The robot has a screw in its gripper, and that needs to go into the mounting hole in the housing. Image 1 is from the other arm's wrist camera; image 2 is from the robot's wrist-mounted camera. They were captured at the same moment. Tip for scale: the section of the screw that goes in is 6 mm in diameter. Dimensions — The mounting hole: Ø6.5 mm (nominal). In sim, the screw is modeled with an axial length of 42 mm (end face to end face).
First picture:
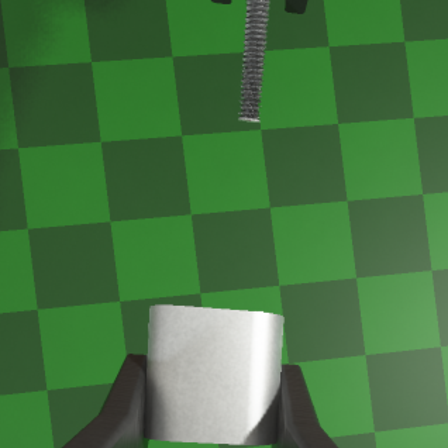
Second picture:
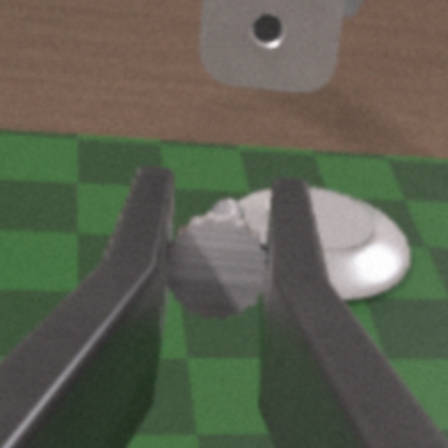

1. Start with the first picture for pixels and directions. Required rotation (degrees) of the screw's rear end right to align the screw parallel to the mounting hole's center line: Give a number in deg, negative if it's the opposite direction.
-1.2
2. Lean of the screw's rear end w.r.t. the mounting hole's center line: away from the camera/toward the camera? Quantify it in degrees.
toward, 18.8°
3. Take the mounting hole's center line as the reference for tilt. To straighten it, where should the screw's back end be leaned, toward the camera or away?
It should be leaned away from the camera.
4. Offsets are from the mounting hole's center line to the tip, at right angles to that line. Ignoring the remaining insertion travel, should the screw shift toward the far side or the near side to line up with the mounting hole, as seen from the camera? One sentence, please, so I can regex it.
It should shift toward the near side.
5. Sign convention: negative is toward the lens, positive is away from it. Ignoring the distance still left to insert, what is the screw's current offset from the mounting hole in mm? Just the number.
16.1
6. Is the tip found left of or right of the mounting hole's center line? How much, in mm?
right, 4.4 mm
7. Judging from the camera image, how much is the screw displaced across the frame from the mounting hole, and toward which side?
4.4 mm toward the right
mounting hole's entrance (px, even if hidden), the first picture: [220, 317]
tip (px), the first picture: [249, 121]
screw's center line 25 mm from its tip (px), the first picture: [257, 10]
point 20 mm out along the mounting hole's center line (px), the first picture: [225, 232]
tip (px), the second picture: [227, 215]
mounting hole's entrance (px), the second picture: [267, 30]
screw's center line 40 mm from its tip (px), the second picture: [216, 267]
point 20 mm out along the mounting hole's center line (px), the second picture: [265, 64]
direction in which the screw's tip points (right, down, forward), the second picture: [-0.10, -0.21, 0.97]
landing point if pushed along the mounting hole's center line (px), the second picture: [239, 97]
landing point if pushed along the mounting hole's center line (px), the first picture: [238, 324]
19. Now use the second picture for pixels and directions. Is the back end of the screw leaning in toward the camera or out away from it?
toward
